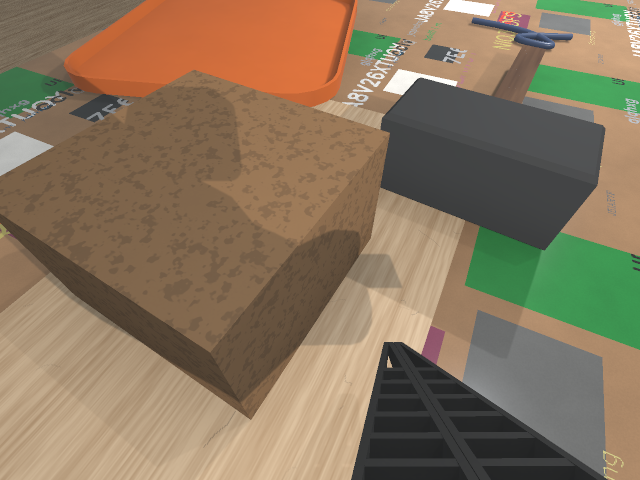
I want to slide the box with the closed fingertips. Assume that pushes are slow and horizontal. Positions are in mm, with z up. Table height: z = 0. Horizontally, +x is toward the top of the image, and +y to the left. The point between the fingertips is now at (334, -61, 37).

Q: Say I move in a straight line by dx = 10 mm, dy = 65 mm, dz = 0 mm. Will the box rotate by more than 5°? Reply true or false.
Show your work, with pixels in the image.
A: The push goes from (392, 347) to (229, 322).
In the image, it goes mostly left.
The center of mass is at (218, 221).
The push's line passes below the center of mass.
Pushing left, below the center of mass, turns it clockwise.
Answer: true

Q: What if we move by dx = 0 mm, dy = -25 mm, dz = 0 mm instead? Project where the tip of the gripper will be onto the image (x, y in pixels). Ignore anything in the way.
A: (456, 347)

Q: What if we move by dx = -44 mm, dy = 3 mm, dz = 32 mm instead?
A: (428, 472)

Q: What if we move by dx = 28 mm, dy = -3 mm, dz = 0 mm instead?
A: (391, 286)

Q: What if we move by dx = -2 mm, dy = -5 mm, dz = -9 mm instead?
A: (402, 361)

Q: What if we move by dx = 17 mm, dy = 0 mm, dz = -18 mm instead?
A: (381, 327)

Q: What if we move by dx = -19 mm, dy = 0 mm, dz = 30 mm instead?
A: (419, 370)

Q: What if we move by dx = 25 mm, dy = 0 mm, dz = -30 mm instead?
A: (376, 323)
